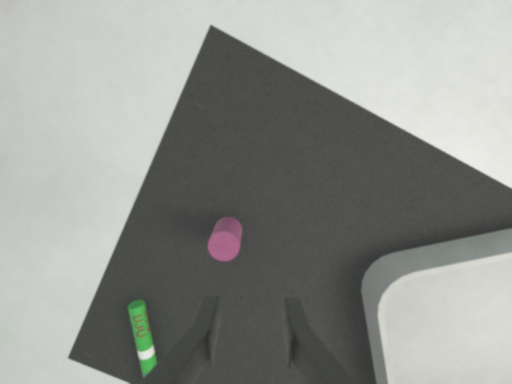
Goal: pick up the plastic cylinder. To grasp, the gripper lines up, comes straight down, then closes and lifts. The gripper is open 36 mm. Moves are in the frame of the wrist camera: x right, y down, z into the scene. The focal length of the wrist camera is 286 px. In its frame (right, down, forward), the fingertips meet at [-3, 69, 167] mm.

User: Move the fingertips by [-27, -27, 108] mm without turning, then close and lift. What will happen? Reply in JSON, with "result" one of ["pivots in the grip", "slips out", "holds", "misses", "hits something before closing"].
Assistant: {"result": "holds"}

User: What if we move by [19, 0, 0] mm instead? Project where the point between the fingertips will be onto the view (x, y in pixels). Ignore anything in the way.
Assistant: [283, 309]

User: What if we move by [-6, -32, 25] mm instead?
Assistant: [243, 246]

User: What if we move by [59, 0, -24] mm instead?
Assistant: [369, 329]

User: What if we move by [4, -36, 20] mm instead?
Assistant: [258, 242]
